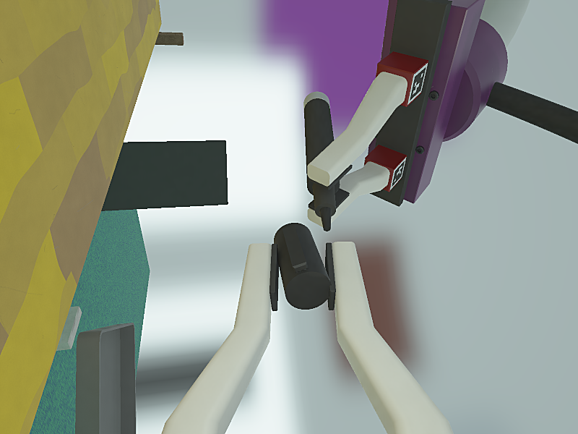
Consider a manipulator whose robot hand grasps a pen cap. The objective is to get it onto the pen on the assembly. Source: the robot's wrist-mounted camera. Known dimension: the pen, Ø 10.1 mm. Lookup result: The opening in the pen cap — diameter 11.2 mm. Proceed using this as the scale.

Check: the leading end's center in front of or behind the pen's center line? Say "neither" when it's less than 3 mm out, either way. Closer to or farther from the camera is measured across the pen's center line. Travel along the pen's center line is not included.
in front

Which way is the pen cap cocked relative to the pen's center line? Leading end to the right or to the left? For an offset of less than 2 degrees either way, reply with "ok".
left

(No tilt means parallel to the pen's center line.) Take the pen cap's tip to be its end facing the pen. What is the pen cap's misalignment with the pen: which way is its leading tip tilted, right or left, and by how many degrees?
Left, 10 degrees

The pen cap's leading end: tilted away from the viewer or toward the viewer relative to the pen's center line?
away

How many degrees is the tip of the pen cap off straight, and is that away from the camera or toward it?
18°, away from the camera

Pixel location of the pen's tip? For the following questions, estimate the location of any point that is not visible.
[327, 228]

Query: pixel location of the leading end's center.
[292, 239]

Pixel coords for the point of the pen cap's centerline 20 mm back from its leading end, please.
[302, 271]

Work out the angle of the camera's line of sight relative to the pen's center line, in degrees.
48 degrees

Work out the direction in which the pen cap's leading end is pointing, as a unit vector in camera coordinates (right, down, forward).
[-0.15, -0.46, 0.87]

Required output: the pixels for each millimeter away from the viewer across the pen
1.6

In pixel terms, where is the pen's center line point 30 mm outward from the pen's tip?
[332, 291]

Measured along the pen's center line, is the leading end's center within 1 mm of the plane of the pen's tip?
no

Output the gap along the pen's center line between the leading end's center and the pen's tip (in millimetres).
14 mm

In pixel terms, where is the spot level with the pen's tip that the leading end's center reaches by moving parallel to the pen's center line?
[292, 211]
